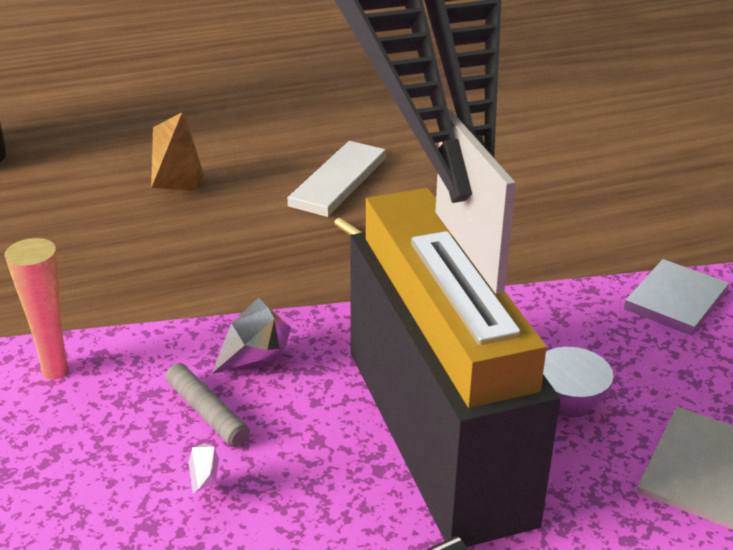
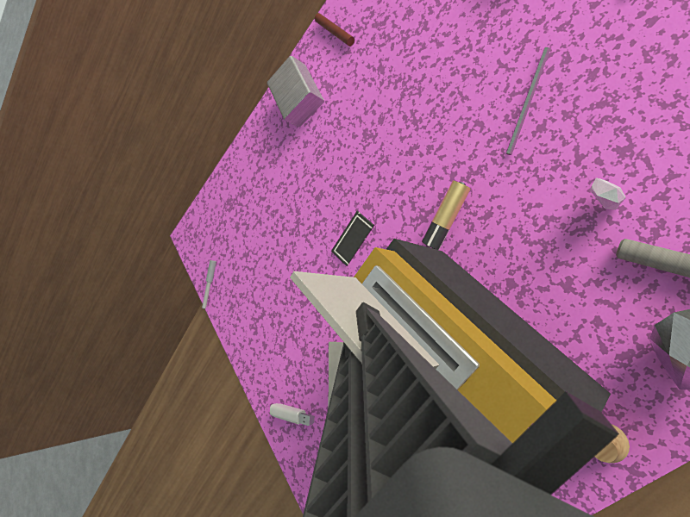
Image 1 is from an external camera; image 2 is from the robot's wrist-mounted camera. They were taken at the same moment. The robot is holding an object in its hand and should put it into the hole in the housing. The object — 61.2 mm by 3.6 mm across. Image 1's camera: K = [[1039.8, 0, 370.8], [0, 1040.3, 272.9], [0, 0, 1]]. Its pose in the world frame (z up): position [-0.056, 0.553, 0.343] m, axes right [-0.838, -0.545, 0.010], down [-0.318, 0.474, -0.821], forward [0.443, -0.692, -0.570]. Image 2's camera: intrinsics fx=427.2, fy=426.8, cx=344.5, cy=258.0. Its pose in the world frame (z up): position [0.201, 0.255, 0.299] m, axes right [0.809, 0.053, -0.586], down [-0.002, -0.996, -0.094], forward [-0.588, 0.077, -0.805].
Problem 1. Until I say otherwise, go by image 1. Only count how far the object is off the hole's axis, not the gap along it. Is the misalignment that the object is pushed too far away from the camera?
No
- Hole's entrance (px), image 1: (462, 281)
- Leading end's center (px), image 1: (468, 250)
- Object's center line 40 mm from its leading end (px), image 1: (474, 161)
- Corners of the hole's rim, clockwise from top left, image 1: (430, 242), (439, 240), (498, 324), (488, 326)
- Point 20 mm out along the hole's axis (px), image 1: (465, 240)
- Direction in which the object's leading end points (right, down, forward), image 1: [-0.01, 0.82, 0.57]
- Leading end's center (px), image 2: (392, 320)
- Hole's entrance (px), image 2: (412, 323)
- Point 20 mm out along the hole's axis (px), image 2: (393, 324)
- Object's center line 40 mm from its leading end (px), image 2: (343, 322)
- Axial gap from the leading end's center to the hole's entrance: 16.9 mm
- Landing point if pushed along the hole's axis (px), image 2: (408, 319)
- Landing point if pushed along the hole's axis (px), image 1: (465, 284)
